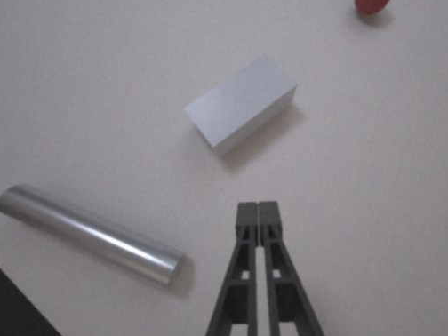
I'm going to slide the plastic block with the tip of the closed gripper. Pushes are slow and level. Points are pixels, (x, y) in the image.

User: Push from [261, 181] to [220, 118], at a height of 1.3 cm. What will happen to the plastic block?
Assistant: It slides, and turns clockwise by about 30° (seen from above).
